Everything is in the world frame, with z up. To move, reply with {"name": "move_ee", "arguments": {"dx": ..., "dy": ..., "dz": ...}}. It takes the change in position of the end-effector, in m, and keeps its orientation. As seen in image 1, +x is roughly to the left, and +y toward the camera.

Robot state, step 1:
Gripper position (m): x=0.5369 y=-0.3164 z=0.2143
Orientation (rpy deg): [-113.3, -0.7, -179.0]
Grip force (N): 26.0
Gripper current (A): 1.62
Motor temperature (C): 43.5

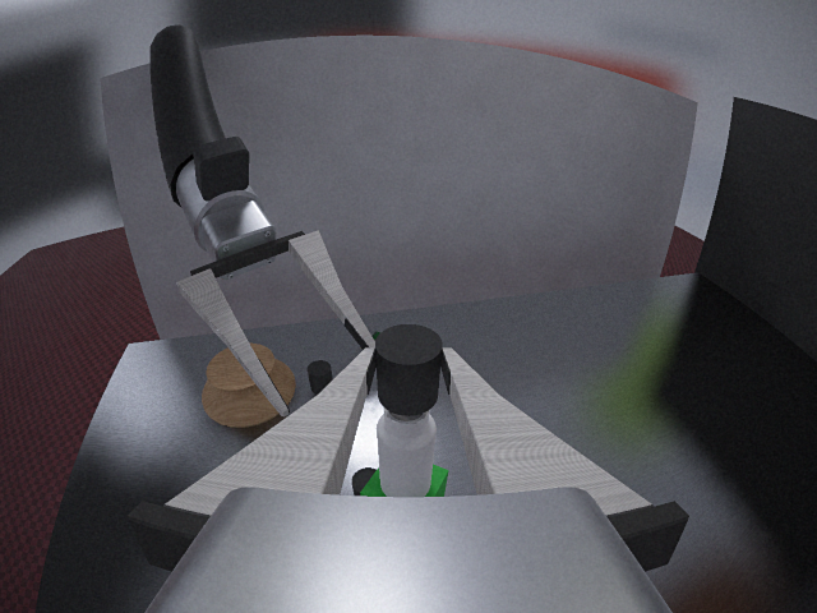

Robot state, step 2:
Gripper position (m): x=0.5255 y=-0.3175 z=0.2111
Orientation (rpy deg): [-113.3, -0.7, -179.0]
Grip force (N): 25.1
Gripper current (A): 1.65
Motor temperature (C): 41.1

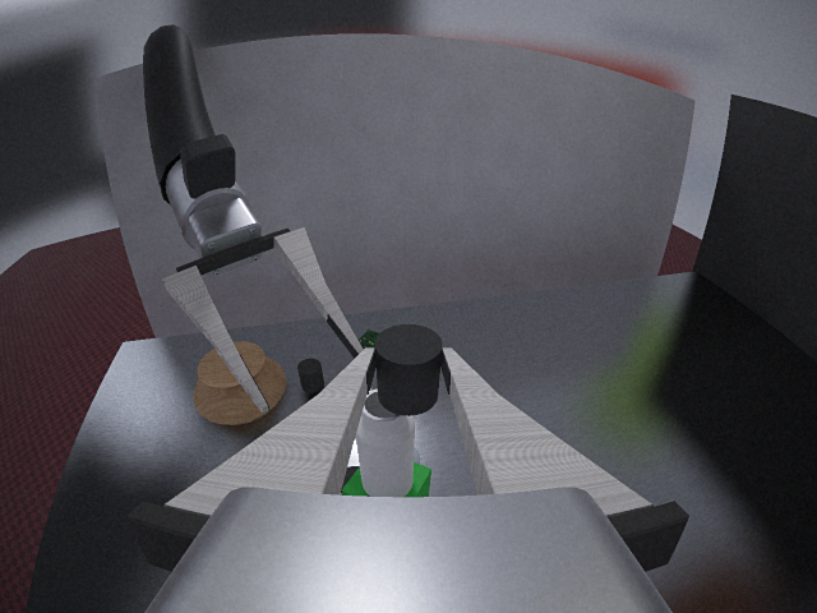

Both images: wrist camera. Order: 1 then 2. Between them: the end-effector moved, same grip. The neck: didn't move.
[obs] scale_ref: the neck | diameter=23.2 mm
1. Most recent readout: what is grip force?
25.1 N
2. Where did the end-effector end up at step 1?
x=0.5369 y=-0.3164 z=0.2143
